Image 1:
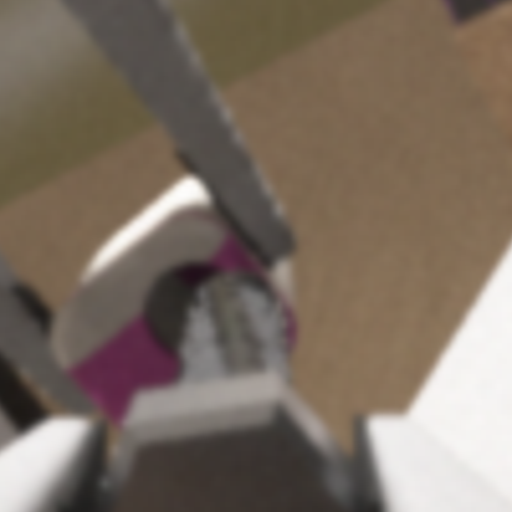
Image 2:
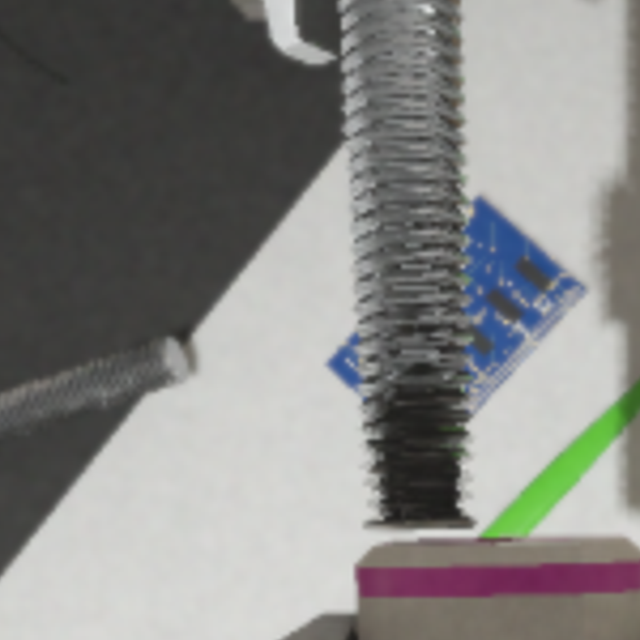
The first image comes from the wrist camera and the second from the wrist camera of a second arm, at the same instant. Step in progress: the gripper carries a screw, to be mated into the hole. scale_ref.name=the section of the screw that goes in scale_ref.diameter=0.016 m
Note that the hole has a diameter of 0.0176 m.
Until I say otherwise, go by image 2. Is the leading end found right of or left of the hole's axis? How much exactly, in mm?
4.9 mm left
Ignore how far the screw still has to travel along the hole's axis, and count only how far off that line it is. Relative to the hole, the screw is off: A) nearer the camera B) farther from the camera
B
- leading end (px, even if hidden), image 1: (238, 315)
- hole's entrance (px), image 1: (196, 313)
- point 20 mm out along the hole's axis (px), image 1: (188, 343)
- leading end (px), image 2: (420, 529)
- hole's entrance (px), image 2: (458, 541)
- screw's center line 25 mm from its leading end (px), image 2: (413, 340)
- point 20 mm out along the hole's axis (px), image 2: (453, 385)
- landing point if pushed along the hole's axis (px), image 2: (421, 541)
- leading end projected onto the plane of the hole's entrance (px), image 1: (238, 313)
